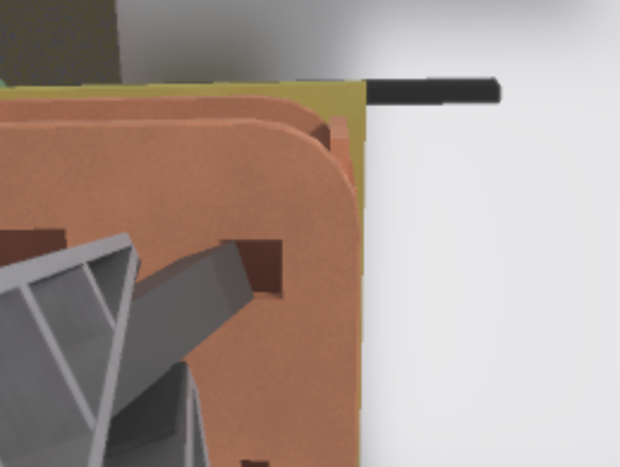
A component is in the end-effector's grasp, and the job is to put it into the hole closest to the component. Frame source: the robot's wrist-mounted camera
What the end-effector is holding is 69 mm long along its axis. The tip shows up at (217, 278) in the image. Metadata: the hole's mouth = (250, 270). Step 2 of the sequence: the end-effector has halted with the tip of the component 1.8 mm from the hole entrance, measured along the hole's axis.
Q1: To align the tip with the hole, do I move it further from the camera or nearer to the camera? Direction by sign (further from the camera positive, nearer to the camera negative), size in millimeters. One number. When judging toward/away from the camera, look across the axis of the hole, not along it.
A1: -2.1

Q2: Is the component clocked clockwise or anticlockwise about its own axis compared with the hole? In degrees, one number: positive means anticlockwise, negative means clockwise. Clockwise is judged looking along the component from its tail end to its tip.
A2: +20

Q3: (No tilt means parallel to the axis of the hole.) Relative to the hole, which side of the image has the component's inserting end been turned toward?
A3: Right

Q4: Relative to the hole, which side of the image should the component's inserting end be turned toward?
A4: Left

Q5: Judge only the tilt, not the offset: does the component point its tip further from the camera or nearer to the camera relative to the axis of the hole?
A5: Further

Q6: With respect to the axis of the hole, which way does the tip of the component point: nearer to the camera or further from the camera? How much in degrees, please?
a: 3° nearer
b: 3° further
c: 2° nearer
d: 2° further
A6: b

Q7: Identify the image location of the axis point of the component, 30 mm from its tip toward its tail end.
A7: (150, 323)

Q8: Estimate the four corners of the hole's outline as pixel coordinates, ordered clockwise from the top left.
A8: (218, 240), (281, 240), (281, 299), (220, 299)

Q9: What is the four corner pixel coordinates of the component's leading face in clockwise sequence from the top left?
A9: (180, 258), (234, 240), (254, 298), (200, 314)

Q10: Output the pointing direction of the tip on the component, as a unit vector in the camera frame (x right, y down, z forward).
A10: [0.31, -0.22, 0.93]

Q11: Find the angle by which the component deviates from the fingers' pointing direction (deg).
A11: 18°

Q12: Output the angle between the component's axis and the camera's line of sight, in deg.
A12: 21°

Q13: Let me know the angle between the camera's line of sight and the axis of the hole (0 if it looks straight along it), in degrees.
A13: 19°

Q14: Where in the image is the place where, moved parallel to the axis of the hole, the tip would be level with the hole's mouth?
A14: (218, 274)

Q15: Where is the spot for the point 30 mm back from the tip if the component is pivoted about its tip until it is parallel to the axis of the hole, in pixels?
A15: (195, 349)
